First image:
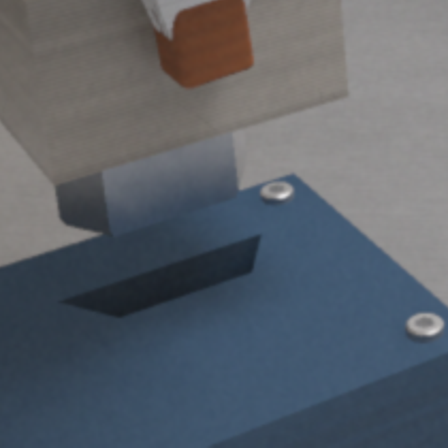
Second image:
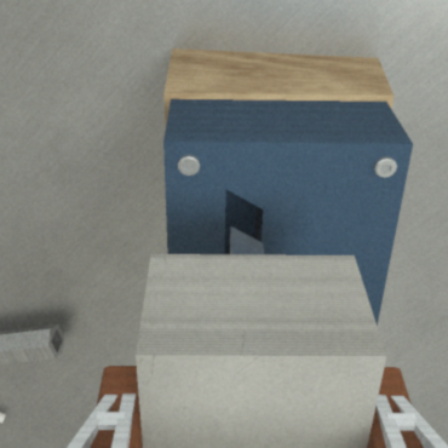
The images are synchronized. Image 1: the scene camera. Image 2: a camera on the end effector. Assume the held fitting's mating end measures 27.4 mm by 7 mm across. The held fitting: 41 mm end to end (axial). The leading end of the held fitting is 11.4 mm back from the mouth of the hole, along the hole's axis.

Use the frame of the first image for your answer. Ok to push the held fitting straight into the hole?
Yes. It's lined up and straight, so slide it straight in.
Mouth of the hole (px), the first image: [174, 280]
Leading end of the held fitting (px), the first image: [166, 206]
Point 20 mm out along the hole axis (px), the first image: [158, 150]
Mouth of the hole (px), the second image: [243, 243]
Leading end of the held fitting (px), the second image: [244, 274]
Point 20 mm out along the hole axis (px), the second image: [246, 301]
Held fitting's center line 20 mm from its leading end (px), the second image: [249, 342]
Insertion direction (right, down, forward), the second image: [-0.01, -0.49, 0.87]
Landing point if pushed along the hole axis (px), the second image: [242, 242]
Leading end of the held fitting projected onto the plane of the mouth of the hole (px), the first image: [175, 280]

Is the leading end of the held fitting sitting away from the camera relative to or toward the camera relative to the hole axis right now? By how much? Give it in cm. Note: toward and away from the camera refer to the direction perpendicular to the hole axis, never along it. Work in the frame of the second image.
0.01 cm toward

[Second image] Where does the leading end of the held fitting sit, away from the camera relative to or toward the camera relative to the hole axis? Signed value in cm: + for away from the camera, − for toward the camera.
-0.01

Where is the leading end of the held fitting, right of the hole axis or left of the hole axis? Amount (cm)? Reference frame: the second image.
0.00 cm
